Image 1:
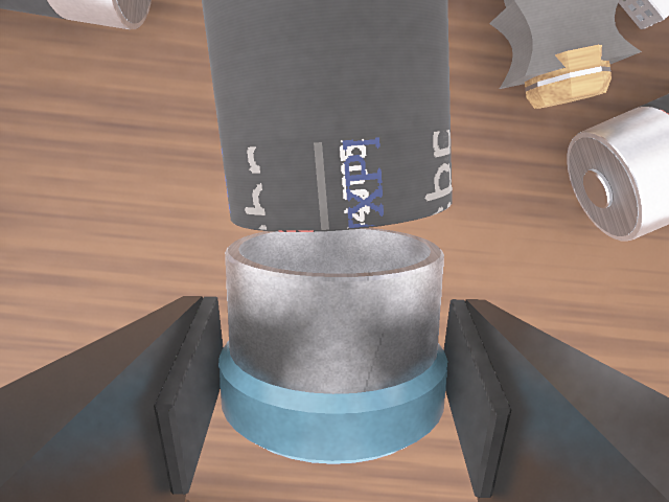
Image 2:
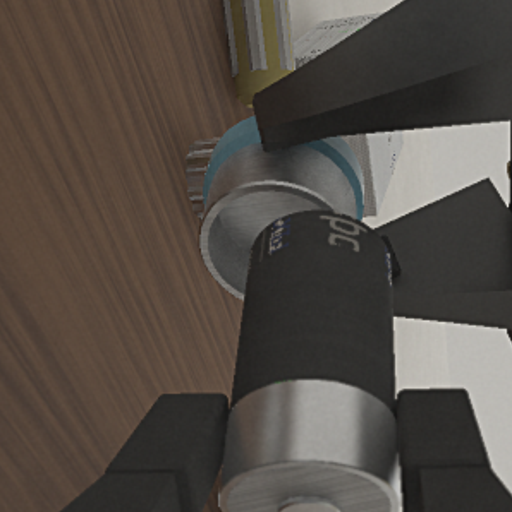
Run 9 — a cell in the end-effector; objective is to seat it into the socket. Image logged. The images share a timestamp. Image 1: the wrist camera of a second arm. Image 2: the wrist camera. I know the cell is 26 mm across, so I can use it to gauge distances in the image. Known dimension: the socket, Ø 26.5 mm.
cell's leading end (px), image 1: (340, 210)
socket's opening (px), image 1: (334, 246)
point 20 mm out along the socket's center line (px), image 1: (336, 97)
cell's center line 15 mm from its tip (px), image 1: (330, 78)
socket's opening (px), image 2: (277, 252)
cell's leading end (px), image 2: (320, 265)
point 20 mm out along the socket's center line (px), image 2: (267, 322)
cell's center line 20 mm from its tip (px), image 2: (316, 348)
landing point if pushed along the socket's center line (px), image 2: (322, 243)
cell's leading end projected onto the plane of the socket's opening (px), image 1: (340, 263)

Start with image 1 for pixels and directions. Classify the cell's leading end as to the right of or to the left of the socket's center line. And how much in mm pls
0.7 mm right

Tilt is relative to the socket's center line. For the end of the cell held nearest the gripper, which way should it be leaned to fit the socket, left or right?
right

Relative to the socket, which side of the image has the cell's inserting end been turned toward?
Right

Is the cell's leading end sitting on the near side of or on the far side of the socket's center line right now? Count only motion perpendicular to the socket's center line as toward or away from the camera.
near side

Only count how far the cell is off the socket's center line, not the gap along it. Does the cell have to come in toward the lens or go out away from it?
out
